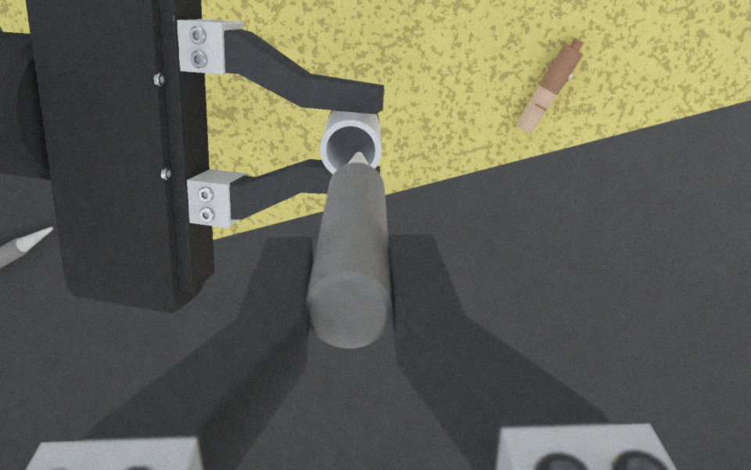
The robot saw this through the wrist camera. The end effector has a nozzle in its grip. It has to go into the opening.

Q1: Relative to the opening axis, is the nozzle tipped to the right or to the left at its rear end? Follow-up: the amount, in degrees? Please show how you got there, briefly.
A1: Tip at (359, 155)
50 mm back along its center line: (355, 213)
If it were straight, that would be at (355, 213)
The difference has a component of 0.0 px to the left
At about 4.31 px/mm, that's 0.0 / 4.31 = 0.0 mm
Its rear end leans asin(0.0 / 50) = 0° that way
Answer: 0°

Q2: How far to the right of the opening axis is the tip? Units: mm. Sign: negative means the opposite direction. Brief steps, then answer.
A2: Tip at (359, 155), opening at (350, 150)
Gap along the axis ≈ 17.2 mm
Pushed straight in, it lands at (359, 141)
Its miss has a component of 9.3 px to the right
Scale that way ≈ 3.03 px/mm
Offset = 9.3 / 3.03 = 3.1 mm
Answer: 3.1

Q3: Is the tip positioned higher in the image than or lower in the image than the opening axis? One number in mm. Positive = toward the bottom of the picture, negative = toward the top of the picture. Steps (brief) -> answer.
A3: Tip at (359, 155), opening at (350, 150)
Gap along the axis ≈ 17.2 mm
Pushed straight in, it lands at (359, 141)
Its miss has a component of 8.9 px toward the top of the picture
Scale that way ≈ 2.96 px/mm
Offset = 8.9 / 2.96 = 3.0 mm
Answer: -3.0

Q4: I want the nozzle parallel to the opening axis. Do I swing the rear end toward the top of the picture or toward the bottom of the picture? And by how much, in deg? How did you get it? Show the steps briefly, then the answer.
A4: Tip at (359, 155)
50 mm back along its center line: (355, 213)
If it were straight, that would be at (355, 213)
The difference has a component of 0.0 px toward the bottom of the picture
At about 4.05 px/mm, that's 0.0 / 4.05 = 0.0 mm
Its rear end leans asin(0.0 / 50) = 0° that way
Answer: 0°
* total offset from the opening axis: 4.3 mm
